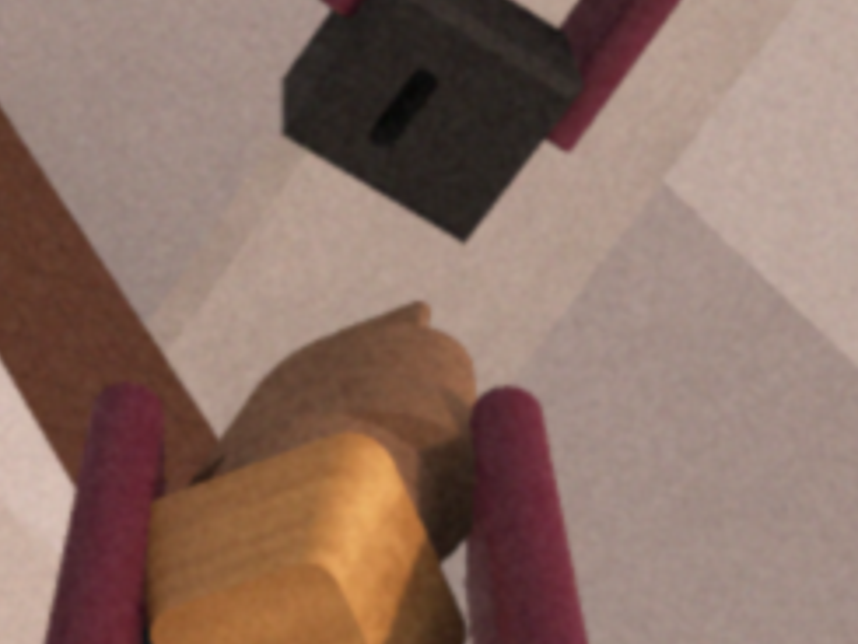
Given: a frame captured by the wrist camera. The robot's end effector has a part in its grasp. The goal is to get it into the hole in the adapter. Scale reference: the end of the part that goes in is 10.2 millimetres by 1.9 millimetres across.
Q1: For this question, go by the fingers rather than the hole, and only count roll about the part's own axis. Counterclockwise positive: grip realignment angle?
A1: -25°

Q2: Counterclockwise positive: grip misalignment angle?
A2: +25°

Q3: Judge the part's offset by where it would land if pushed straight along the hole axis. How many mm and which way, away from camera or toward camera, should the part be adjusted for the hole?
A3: 1 mm away from the camera.

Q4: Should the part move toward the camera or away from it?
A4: away

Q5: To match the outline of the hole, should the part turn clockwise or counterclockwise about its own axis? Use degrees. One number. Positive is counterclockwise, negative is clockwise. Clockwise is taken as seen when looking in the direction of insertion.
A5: +32

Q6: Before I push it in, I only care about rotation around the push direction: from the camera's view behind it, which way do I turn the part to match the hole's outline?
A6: Counterclockwise

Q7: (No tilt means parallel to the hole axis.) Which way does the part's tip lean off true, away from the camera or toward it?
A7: Away

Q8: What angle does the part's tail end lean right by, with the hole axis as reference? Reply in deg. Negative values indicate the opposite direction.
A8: -8
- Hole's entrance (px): [402, 110]
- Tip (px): [381, 324]
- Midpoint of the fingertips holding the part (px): [316, 500]
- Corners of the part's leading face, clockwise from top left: [331, 333], [423, 298], [431, 315], [339, 350]
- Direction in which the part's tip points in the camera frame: [0.17, -0.21, 0.96]
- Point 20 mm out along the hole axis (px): [411, 182]
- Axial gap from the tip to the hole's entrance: 52 mm
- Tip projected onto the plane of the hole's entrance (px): [362, 106]
